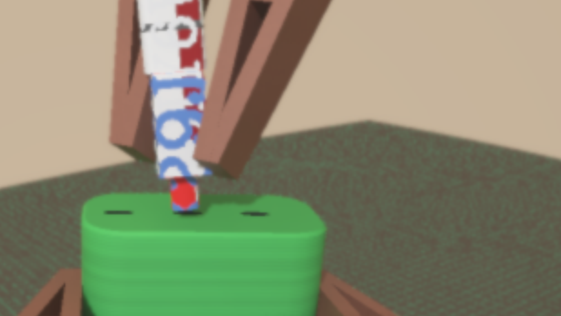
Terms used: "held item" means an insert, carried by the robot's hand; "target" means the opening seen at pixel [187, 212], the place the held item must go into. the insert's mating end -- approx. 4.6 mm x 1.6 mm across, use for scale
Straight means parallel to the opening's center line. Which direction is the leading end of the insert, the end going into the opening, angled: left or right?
right
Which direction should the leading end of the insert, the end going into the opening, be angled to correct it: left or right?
left
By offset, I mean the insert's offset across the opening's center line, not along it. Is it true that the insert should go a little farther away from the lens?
Yes
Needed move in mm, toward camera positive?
-6 mm
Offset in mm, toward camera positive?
6 mm
